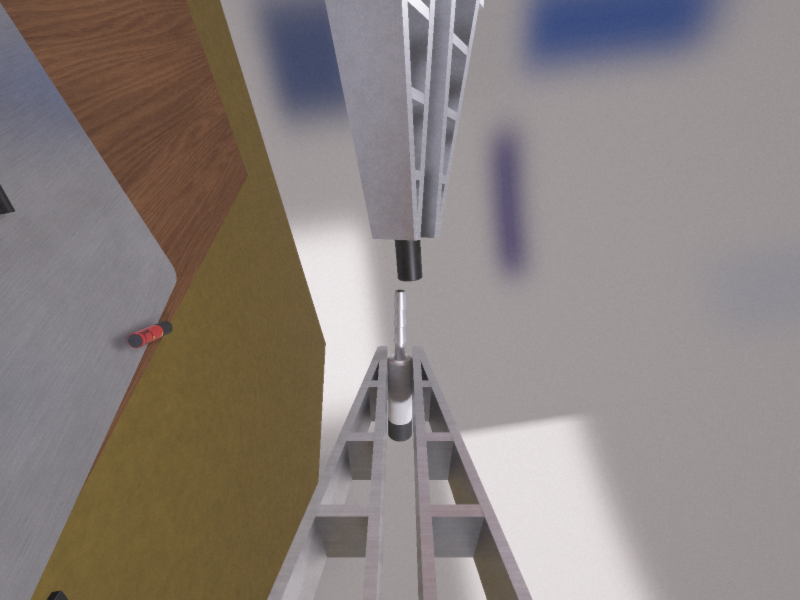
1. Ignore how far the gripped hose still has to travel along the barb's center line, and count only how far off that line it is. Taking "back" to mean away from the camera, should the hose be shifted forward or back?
forward
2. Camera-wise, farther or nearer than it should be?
Farther
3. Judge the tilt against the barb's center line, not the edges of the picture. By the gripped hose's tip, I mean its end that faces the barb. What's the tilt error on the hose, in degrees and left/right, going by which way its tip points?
4° right
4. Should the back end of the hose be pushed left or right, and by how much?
Right, 4°
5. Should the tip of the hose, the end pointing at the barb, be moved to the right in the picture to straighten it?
No
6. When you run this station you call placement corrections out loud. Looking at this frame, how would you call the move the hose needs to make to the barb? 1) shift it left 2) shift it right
1
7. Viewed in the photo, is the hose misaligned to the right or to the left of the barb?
Right
